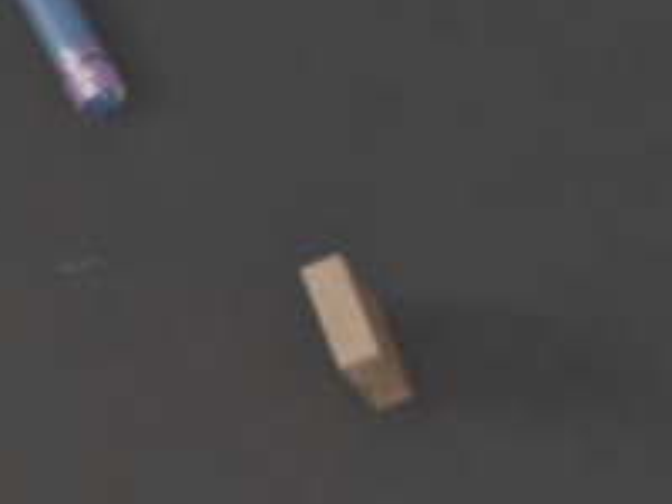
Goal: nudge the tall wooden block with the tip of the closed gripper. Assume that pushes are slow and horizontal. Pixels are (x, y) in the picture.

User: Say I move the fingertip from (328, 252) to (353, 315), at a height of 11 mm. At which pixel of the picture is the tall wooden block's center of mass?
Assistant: (359, 335)

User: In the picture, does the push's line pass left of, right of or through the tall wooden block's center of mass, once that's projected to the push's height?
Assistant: Through it

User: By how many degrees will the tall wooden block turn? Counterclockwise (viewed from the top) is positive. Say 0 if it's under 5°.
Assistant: 0
